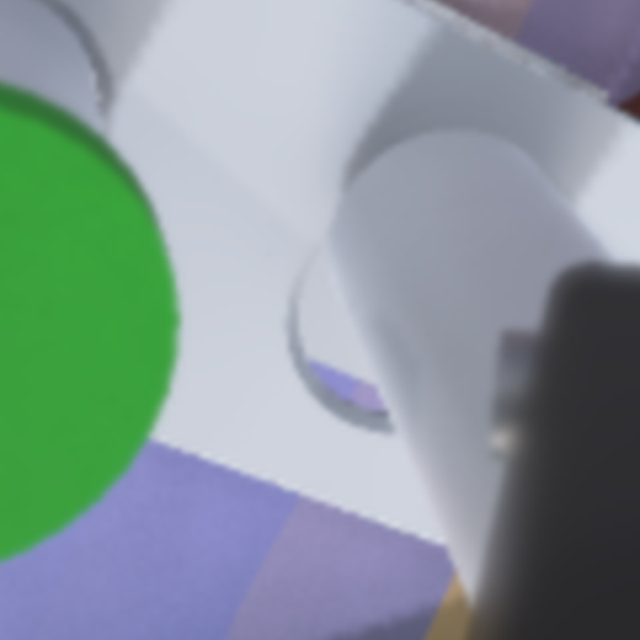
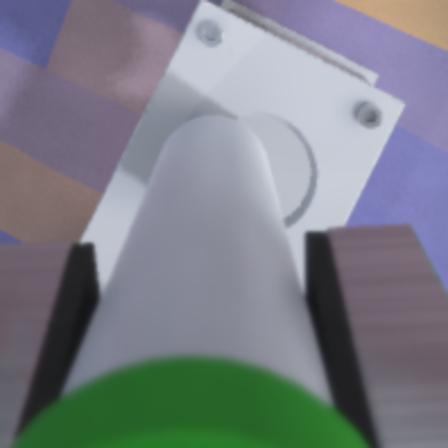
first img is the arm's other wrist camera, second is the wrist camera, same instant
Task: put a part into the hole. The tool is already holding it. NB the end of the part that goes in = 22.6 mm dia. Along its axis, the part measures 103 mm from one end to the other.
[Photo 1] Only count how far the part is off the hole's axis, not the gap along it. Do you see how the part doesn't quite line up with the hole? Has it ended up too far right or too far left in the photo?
It's ended up too far right.
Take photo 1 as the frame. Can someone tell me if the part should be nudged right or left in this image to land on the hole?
It should be nudged left.
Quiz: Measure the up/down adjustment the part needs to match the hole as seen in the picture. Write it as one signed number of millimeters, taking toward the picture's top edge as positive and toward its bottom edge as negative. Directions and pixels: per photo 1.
-8 mm
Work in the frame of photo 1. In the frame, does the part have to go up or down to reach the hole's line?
It has to go down in the frame.
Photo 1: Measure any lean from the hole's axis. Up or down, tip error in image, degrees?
Up 6°
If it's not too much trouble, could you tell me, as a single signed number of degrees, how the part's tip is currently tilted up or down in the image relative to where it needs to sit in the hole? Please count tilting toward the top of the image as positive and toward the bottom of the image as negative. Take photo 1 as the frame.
+6°
